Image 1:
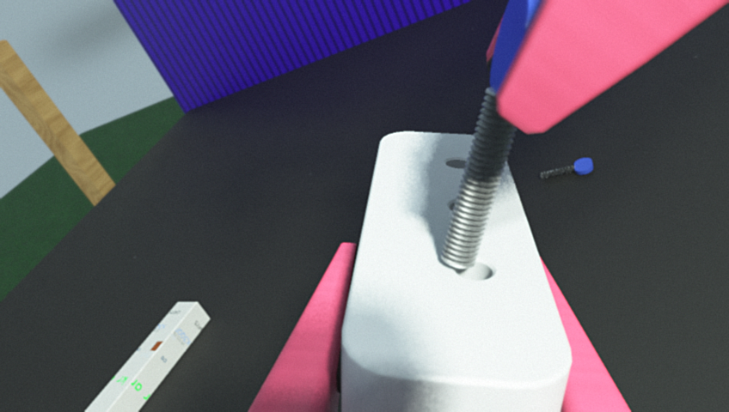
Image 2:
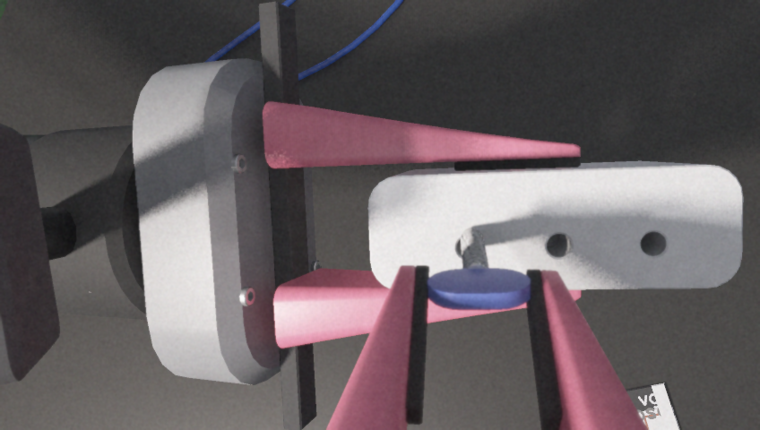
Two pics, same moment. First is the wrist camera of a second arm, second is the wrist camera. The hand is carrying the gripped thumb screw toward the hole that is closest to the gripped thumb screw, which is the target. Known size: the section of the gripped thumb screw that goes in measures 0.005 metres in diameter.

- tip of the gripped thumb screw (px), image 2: (471, 237)
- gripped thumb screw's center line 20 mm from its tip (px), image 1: (497, 122)
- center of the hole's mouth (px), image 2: (468, 247)
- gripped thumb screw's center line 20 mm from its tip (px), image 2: (476, 269)
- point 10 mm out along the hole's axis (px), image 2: (468, 255)
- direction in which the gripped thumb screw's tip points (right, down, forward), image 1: [-0.18, 0.89, 0.43]
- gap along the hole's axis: 0.7 mm
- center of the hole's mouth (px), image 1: (473, 268)
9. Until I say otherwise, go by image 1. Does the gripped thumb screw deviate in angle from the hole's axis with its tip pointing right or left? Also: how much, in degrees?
9° left
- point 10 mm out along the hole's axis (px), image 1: (482, 202)
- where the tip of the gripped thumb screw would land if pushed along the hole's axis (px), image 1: (457, 264)
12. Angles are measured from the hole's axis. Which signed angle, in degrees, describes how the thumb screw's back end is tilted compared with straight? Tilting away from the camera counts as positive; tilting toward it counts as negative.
+3°
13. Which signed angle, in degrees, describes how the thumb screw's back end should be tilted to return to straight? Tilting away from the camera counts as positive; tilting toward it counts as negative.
-3°
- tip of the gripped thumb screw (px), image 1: (457, 259)
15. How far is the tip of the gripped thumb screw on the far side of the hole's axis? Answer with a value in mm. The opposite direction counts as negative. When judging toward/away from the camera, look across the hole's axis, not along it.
0.5
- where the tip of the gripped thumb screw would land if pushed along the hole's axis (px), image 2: (471, 237)
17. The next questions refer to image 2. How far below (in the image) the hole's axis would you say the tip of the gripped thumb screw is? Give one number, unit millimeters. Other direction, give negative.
-2.3
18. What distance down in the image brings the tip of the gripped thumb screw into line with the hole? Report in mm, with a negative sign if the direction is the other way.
2.3
